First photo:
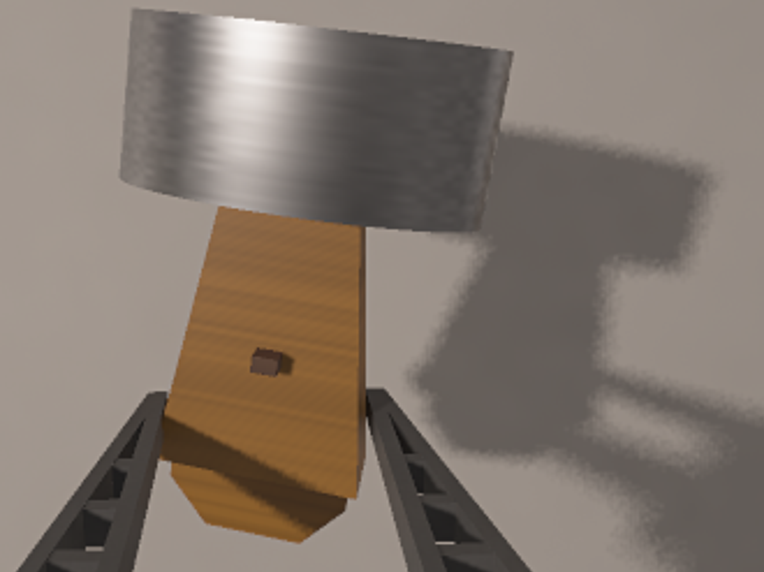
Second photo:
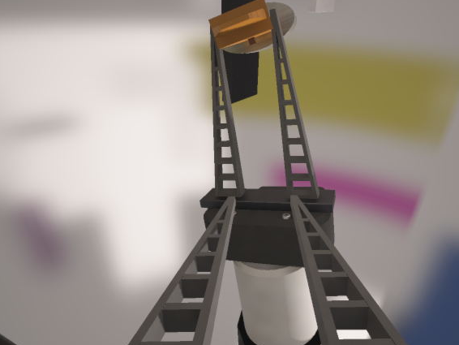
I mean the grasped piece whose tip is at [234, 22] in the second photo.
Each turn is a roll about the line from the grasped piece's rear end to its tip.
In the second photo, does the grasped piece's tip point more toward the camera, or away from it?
toward
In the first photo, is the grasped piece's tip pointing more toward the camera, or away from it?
away
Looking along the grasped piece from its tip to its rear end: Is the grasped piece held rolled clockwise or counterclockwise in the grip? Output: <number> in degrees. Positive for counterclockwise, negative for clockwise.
12
